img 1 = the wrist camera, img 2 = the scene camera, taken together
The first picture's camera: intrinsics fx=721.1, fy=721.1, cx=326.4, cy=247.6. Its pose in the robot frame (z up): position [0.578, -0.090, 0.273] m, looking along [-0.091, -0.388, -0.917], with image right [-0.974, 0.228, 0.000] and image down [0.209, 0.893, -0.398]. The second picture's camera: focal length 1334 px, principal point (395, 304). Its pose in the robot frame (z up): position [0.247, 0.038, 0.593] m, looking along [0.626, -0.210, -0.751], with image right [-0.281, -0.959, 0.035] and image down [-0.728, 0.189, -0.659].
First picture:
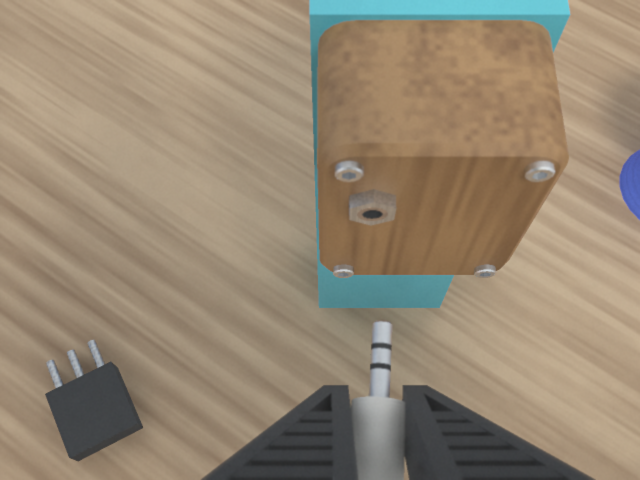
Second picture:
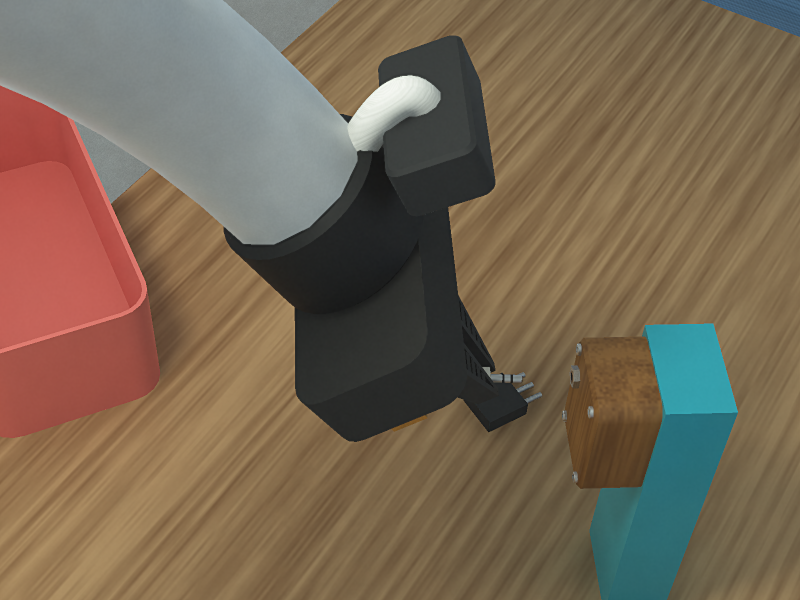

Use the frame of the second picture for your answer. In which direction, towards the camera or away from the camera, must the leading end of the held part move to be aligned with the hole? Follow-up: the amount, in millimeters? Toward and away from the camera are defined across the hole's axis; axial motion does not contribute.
Away, 1.3 mm

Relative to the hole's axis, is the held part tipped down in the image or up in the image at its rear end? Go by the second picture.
Up

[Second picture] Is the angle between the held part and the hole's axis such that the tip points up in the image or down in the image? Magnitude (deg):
Down, 3.3°

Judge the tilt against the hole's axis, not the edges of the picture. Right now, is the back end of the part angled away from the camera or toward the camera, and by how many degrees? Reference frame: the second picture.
Away from the camera, 2.6 degrees

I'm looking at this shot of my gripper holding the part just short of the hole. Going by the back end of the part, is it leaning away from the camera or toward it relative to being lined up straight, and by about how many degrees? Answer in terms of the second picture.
Away from the camera, 2.6°

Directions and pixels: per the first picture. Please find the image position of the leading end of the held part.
(382, 321)

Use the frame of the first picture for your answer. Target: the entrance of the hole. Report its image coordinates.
(372, 214)

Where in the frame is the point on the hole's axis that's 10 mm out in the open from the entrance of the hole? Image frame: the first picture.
(373, 264)

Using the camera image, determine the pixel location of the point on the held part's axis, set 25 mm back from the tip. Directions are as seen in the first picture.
(375, 471)

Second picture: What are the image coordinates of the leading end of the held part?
(522, 379)

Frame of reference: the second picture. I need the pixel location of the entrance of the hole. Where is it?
(571, 377)

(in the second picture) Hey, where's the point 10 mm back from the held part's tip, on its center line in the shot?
(498, 378)

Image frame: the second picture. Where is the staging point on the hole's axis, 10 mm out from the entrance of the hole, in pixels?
(548, 377)

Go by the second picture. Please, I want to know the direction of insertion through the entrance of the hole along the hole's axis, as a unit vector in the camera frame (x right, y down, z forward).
[1.00, -0.02, 0.06]

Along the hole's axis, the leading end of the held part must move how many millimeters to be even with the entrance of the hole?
21.1 mm

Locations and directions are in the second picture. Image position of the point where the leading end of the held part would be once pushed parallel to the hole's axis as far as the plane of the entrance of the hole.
(572, 378)

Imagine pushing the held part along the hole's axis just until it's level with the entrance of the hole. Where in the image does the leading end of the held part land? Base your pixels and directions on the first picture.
(379, 212)
